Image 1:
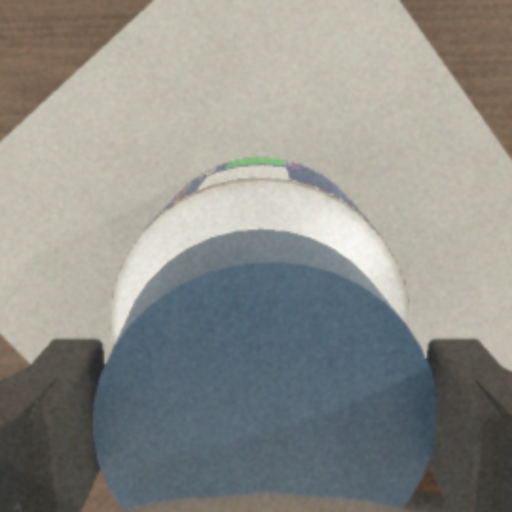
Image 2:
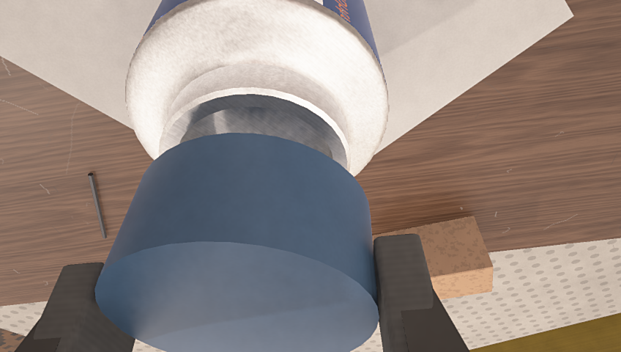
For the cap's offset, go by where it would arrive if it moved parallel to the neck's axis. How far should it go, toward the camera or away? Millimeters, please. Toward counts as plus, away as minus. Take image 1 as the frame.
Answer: -3.8 mm
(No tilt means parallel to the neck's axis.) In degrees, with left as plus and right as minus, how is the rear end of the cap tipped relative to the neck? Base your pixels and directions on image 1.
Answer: -3°
